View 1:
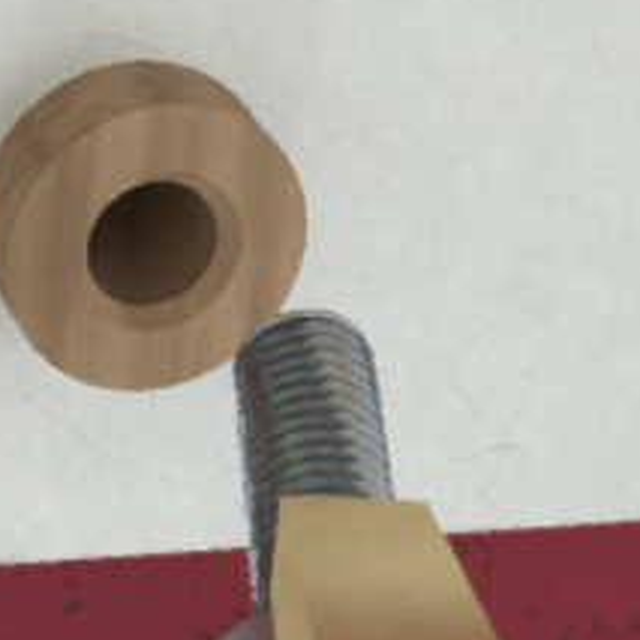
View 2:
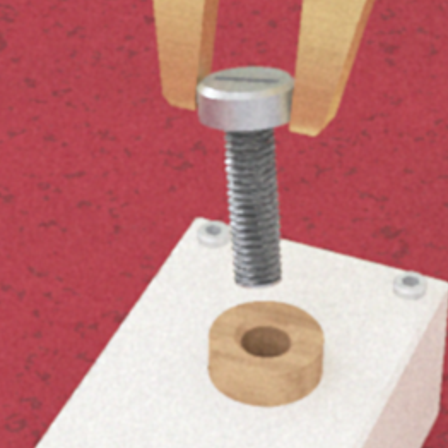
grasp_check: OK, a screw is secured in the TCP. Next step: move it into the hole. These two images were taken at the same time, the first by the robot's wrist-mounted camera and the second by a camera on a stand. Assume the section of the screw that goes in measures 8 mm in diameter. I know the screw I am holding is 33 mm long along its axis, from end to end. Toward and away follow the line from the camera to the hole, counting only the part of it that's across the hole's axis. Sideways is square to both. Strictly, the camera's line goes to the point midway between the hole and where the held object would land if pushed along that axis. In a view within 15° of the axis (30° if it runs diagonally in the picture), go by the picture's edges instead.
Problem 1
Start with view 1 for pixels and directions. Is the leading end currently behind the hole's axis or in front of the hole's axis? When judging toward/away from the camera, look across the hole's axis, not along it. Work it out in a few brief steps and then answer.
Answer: View 1: leading end at (302,361), hole at (158,252)
View 2: leading end at (258,281), hole at (266,336)
Let g be the gap along the axis, d the offset away from view 1's camera, and s the offset to the right in view 1
s ≈ 3.0 mm
In view 1 it looks 9.7 mm out along the axis: 0.52 g + 0.85 d - 0.02 s = 9.7
In view 2 it looks 8.7 mm out along the axis: 0.77 g - 0.2 d - 0.6 s = 8.7
Solving: g = 14.3 mm, d = 2.7 mm
=> Behind
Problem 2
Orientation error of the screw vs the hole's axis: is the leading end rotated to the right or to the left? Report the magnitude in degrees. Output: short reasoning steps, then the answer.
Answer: Leading end at (302,361)
10 mm back along its center line: (316,476)
If it were straight, that would be at (368,448)
The difference has a component of 58.4 px to the left
At about 19.05 px/mm, that's 58.4 / 19.05 = 3.1 mm
Its back end leans asin(3.1 / 10) = 18° that way, so its leading end points to the right
=> Right, 18°
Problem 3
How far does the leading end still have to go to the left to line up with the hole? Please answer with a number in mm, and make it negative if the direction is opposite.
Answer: 3.0
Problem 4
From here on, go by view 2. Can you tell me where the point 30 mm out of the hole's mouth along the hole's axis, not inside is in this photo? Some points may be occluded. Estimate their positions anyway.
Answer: (271,186)
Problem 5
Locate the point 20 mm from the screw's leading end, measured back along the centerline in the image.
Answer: (251,159)
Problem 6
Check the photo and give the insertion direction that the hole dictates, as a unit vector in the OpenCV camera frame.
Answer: [-0.03, 0.79, 0.61]
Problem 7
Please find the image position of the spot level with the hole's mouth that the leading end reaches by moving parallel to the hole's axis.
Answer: (256,351)
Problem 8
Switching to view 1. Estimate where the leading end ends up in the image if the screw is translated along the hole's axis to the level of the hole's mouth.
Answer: (220,252)
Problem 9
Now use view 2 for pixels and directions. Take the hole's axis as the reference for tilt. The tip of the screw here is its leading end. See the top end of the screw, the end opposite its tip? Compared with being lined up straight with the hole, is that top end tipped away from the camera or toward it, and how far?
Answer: Away from the camera, 17 degrees.
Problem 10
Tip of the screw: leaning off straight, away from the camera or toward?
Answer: Toward
